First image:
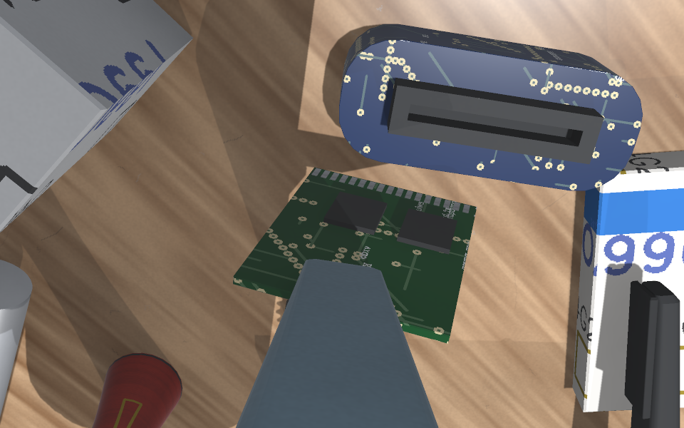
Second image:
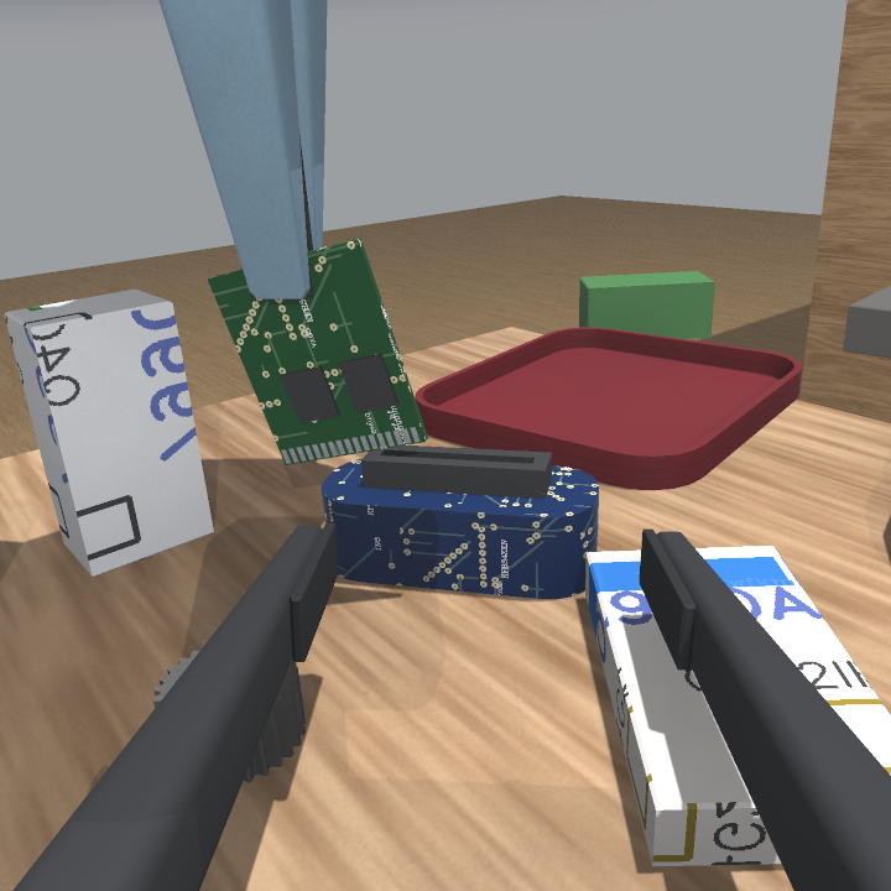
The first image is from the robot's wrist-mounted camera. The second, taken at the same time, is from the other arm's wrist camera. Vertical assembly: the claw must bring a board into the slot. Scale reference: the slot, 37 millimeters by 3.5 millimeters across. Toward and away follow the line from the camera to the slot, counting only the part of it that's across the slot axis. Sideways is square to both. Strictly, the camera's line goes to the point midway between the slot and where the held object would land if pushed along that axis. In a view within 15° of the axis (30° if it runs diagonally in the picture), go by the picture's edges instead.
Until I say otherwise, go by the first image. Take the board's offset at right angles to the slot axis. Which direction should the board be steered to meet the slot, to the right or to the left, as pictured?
It should be steered to the right.
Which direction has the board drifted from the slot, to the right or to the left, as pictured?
It has drifted to the left.
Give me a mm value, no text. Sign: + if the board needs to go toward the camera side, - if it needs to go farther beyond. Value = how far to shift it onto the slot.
4.0
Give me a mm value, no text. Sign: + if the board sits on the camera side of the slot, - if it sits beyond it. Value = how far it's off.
-4.0
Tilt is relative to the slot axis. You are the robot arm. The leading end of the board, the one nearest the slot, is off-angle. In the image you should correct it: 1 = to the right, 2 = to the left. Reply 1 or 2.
2
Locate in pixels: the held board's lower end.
(393, 189)
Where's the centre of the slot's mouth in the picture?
(495, 125)
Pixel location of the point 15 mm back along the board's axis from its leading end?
(378, 222)
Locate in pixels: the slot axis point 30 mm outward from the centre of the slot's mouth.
(525, 176)
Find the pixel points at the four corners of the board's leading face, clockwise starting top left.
(314, 166), (477, 206), (475, 213), (313, 173)
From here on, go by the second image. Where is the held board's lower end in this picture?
(355, 452)
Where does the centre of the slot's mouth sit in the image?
(456, 456)
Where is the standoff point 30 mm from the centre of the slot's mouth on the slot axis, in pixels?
(449, 333)
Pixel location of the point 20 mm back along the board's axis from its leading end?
(324, 371)
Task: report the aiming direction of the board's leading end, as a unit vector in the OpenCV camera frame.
[0.29, 0.87, 0.40]
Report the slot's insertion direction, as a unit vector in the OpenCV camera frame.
[0.05, 0.92, 0.38]
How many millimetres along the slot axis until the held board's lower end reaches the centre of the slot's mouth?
6.4 mm
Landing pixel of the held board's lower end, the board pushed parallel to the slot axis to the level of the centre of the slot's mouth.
(357, 478)
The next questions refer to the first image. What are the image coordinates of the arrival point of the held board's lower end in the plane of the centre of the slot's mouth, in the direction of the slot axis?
(392, 178)
